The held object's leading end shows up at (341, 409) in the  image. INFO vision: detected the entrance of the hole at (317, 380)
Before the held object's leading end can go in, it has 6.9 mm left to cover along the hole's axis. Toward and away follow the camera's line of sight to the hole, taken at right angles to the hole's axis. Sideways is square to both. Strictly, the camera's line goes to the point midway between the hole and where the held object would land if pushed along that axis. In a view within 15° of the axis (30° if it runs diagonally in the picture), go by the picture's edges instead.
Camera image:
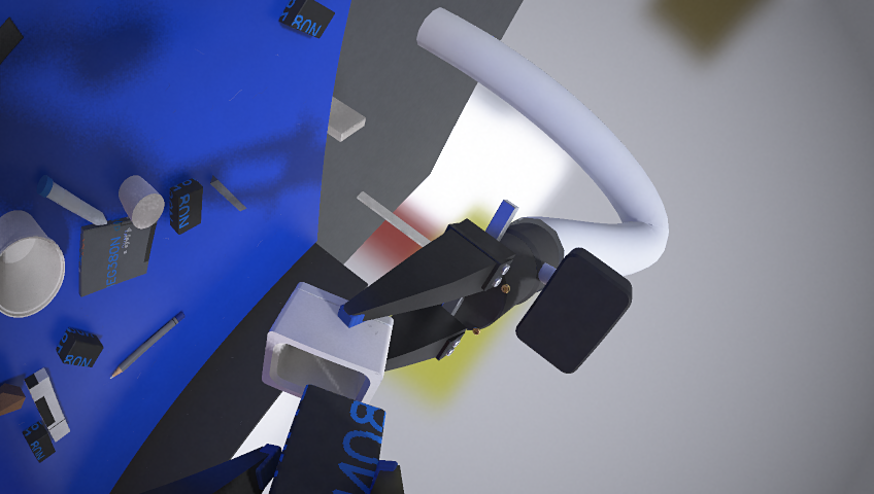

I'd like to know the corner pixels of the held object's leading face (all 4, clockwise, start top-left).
(309, 383), (384, 409), (370, 431), (301, 407)
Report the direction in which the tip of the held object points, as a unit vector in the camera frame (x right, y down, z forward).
[0.01, -0.48, 0.88]
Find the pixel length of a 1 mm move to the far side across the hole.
1.7
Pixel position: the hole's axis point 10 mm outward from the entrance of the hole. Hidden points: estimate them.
(309, 402)
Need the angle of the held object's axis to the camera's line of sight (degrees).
56°
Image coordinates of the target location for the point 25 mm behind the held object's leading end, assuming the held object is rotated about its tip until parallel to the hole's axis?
(325, 474)
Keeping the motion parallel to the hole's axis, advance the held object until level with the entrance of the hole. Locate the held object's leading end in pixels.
(345, 393)
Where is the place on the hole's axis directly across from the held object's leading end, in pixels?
(311, 395)
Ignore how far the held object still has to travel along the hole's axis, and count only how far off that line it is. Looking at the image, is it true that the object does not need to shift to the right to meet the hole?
Yes
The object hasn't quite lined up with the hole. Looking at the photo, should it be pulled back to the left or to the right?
It should be pulled back to the left.
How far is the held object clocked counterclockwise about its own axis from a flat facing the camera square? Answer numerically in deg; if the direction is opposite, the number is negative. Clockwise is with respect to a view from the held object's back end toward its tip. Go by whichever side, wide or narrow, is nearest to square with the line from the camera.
-5
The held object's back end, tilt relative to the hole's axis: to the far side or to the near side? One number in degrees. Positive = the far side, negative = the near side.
0
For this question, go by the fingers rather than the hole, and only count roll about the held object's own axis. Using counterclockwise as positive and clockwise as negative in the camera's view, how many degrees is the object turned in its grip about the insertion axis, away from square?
-24°
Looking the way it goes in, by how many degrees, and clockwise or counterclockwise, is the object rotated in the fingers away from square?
It's rotated 24° clockwise away from square.
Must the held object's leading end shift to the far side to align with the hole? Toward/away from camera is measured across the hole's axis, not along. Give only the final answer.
No
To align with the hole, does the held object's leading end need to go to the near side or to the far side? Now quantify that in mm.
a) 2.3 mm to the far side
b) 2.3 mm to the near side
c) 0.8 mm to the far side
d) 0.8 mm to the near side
b
